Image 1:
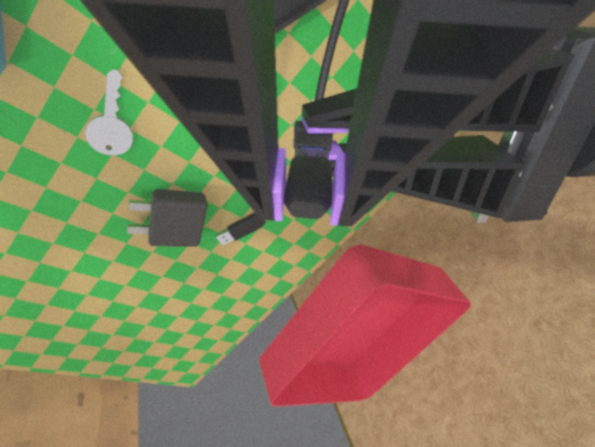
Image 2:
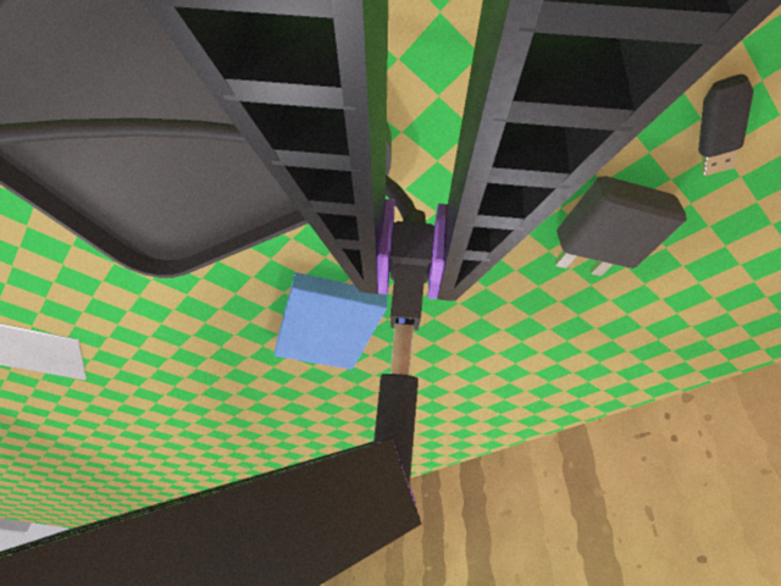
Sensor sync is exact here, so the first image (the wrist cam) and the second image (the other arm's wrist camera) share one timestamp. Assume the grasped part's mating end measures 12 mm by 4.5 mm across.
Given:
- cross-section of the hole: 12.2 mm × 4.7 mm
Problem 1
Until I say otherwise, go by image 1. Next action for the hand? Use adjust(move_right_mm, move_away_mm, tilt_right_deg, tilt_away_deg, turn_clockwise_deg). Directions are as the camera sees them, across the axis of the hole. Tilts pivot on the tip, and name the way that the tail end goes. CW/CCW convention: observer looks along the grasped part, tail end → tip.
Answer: adjust(0.0, 0.1, 0, 0, 0)
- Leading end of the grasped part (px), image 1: x=311, y=153
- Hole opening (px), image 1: x=312, y=152
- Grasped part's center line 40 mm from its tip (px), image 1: x=307, y=204
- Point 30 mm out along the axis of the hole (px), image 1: x=309, y=187
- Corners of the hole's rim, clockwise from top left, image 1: x=297, y=146, x=326, y=148, x=325, y=158, x=297, y=156
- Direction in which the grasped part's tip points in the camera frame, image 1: [0.07, -0.58, 0.81]
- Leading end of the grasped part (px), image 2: x=404, y=328
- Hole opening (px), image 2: x=405, y=323
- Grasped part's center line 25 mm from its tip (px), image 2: x=394, y=433
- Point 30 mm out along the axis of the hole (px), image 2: x=393, y=450
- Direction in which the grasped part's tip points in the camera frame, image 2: [0.10, -0.96, 0.26]
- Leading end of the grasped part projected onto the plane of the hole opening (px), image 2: x=404, y=323
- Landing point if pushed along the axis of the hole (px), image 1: x=312, y=152
